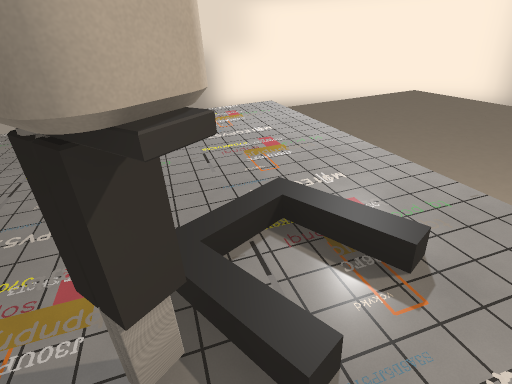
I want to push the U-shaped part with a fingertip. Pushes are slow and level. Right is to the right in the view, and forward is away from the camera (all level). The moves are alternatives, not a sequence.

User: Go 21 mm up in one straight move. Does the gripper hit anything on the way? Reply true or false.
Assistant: false

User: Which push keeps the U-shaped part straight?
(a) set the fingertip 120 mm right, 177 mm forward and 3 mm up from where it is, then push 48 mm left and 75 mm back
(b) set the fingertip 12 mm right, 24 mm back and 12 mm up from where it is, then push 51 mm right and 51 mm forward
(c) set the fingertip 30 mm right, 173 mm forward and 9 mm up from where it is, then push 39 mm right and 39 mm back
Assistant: (a)

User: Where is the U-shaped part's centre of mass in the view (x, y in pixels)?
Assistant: (273, 241)

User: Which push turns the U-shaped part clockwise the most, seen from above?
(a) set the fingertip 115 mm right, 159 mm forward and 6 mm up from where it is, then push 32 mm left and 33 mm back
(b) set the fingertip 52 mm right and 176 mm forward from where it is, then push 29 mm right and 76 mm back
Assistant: (b)

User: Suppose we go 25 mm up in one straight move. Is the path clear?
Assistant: Yes

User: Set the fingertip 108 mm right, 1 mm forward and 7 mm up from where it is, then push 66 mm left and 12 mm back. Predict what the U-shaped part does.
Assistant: It slides, and turns clockwise by about 20° (seen from above).

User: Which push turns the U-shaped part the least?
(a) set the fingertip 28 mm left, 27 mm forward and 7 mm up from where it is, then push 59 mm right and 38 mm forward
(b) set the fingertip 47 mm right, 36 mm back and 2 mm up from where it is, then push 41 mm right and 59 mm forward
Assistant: (a)

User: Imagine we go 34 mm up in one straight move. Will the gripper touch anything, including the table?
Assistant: No.

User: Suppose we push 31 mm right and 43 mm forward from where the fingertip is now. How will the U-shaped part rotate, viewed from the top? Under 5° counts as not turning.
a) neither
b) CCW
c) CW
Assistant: a
